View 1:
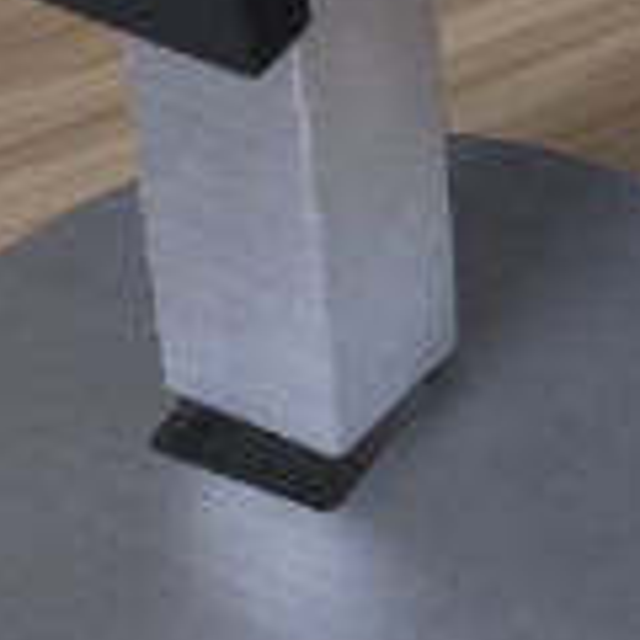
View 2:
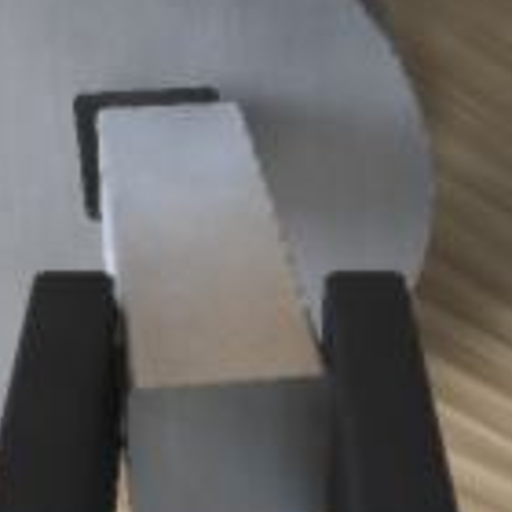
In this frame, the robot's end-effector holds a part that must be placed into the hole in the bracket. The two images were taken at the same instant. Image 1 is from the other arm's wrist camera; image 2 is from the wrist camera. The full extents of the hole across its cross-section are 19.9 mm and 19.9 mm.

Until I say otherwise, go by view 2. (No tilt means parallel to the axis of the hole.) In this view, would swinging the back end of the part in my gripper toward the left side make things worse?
No

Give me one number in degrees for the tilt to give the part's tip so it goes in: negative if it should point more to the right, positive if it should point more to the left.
-7.1°

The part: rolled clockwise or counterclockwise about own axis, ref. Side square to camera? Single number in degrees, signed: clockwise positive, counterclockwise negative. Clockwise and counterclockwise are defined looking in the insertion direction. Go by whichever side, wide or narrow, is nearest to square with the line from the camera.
9.3

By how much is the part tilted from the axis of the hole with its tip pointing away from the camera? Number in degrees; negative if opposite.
1.2

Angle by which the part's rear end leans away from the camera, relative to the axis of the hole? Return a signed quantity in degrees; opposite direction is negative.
-1.2

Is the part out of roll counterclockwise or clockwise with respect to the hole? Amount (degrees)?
clockwise, 3.3°

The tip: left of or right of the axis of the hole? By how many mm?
right, 2.8 mm

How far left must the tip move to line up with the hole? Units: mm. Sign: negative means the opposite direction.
2.8
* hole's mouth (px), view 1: [295, 406]
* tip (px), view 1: [312, 361]
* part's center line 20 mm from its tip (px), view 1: [294, 177]
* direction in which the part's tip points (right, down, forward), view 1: [0.02, 0.70, 0.71]
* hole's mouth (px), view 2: [150, 155]
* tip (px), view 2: [170, 170]
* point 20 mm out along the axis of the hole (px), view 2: [143, 227]
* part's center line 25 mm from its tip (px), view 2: [189, 264]
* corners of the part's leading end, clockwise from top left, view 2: [96, 109], [241, 101], [240, 227], [102, 235]
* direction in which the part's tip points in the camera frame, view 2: [-0.12, -0.44, 0.89]
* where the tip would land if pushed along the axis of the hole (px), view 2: [171, 158]
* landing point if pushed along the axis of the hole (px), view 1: [318, 387]

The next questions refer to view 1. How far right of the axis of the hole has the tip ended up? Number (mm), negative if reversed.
2.3
